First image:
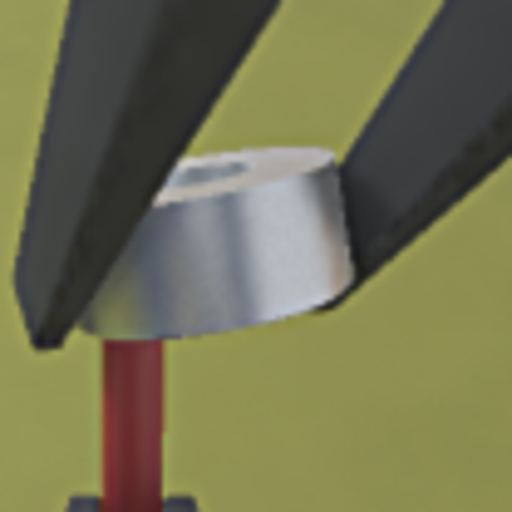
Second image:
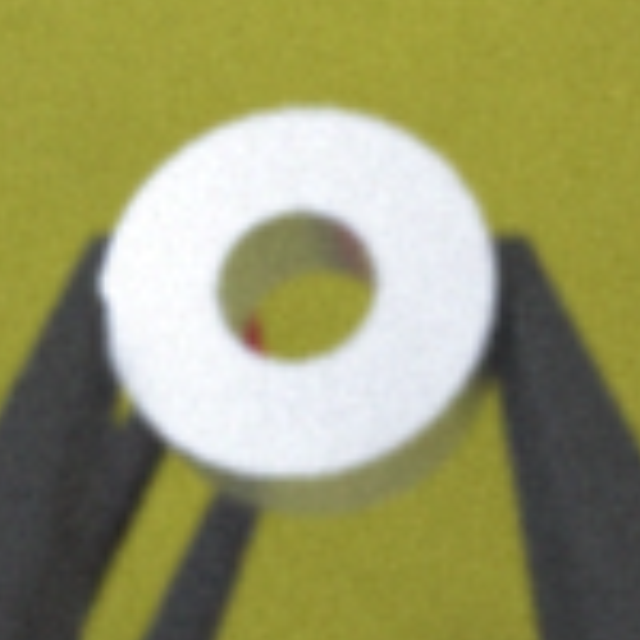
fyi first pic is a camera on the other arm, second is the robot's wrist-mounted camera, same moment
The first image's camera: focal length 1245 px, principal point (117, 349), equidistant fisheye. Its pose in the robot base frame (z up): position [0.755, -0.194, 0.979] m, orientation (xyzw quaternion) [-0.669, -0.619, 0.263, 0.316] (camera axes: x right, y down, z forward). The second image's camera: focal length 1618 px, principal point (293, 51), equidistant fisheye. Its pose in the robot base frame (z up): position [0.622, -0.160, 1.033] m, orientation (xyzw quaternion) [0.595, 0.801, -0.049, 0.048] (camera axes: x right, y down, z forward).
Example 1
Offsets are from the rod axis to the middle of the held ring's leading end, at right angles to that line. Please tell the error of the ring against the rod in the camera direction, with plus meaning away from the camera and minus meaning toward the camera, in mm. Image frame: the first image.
+2.2 mm

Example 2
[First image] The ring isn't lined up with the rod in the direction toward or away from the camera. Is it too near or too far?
Too far

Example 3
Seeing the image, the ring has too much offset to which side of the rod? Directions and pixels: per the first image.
The right

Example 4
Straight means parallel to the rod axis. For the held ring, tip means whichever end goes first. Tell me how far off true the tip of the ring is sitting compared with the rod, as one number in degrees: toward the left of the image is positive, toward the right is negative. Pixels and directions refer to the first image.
-10.3°

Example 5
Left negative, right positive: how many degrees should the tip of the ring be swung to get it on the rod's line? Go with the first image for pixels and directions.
-10.3°

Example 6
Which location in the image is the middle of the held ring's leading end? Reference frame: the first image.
(212, 297)

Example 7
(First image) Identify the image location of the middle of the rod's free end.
(132, 336)

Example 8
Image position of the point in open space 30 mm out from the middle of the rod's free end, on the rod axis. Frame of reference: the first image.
(133, 67)

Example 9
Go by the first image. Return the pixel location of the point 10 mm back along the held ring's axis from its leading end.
(197, 210)

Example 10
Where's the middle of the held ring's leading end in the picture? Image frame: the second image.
(318, 343)

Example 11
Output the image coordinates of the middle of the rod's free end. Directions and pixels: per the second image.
(222, 331)

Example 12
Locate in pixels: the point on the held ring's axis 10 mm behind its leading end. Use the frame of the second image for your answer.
(302, 302)

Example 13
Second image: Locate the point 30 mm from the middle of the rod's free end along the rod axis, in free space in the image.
(200, 238)

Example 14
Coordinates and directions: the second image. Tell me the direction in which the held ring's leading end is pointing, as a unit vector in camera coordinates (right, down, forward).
[0.15, 0.50, 0.85]

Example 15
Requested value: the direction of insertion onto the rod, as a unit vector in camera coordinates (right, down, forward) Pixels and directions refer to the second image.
[0.01, 0.39, 0.92]

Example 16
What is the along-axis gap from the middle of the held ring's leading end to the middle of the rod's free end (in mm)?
4.0 mm

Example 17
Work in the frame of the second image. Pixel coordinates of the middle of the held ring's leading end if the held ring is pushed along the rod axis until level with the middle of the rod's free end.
(318, 352)

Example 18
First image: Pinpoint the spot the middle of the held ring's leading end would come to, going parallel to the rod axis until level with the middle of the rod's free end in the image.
(211, 331)

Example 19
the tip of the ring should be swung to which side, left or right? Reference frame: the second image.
left
